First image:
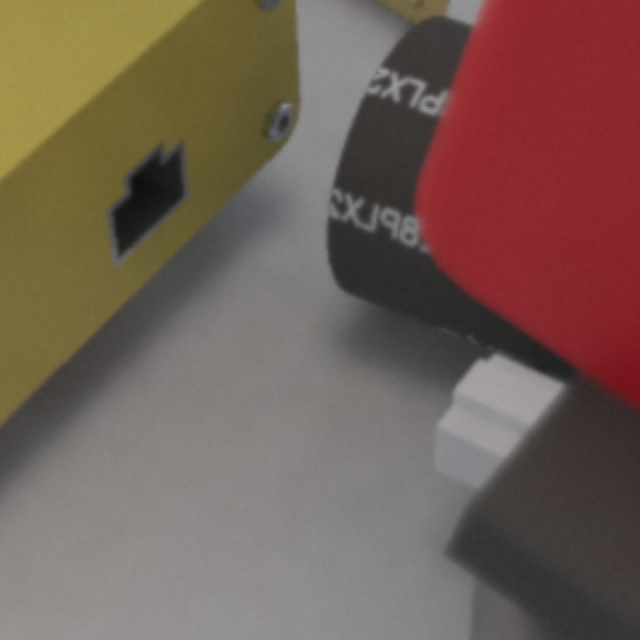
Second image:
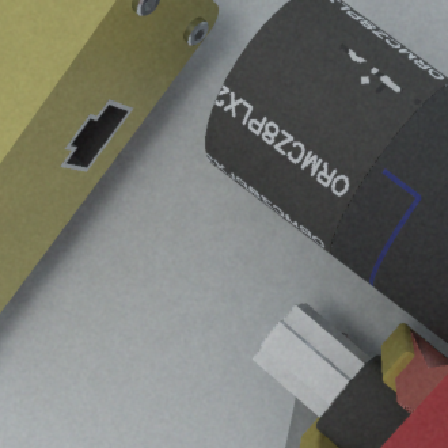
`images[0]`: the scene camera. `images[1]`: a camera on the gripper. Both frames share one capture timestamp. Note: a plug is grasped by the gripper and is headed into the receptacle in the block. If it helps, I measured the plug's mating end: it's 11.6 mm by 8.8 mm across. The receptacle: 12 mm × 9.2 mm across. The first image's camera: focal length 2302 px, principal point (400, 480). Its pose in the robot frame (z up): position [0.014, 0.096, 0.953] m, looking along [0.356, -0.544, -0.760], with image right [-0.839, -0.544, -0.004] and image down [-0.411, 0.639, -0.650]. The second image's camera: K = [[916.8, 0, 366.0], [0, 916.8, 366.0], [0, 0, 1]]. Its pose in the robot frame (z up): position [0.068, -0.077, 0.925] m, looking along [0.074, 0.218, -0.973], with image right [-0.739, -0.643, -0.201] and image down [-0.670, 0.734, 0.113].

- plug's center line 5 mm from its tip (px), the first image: (506, 430)
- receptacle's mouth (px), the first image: (148, 203)
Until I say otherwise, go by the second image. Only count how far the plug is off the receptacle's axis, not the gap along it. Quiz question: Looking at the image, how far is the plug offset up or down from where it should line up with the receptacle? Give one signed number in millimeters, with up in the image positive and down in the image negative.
-3 mm
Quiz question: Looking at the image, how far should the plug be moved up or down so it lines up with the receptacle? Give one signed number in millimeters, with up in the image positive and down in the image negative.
+3 mm
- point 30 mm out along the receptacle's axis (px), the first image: (380, 310)
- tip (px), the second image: (278, 329)
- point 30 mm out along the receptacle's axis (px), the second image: (230, 257)
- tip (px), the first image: (463, 410)
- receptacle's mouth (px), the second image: (97, 136)
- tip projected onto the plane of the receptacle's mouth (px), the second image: (92, 160)
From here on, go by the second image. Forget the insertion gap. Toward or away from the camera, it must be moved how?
Toward the camera
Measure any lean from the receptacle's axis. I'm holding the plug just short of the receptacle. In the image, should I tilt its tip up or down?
Up
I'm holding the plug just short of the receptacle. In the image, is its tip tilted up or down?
Down
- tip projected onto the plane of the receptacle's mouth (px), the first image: (126, 251)
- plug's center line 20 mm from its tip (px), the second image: (370, 408)
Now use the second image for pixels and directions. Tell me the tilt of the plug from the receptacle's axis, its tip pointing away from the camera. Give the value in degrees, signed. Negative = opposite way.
-1.1
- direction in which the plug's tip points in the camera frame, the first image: [-0.85, -0.41, 0.32]
